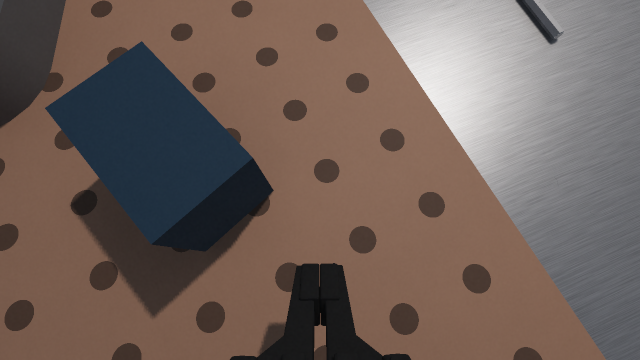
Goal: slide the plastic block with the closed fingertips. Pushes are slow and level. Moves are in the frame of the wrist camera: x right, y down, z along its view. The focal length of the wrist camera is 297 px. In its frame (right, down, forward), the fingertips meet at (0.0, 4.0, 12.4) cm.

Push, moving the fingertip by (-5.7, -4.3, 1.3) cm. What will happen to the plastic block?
It slides along with almost no turn.

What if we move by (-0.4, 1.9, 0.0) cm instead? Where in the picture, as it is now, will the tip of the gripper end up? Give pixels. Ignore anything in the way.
(310, 323)

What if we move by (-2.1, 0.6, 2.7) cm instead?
(279, 271)
